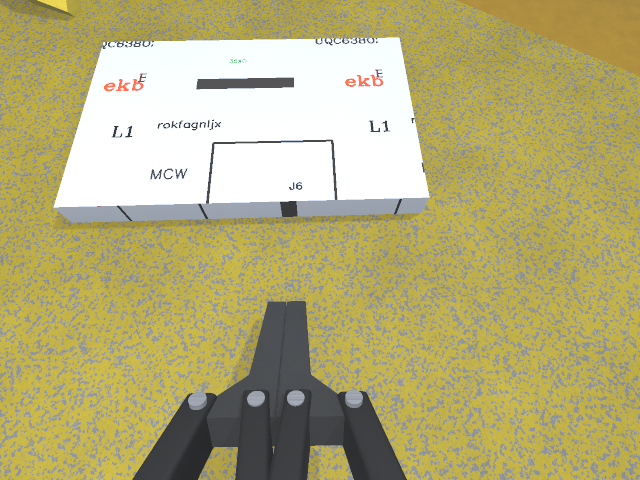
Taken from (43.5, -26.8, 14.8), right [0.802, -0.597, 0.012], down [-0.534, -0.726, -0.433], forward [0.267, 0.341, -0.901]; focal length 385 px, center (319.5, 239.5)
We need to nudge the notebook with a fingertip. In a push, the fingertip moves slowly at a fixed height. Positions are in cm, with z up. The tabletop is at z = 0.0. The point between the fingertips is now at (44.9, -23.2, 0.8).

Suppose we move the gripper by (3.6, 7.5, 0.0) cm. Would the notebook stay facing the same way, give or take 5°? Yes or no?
Yes
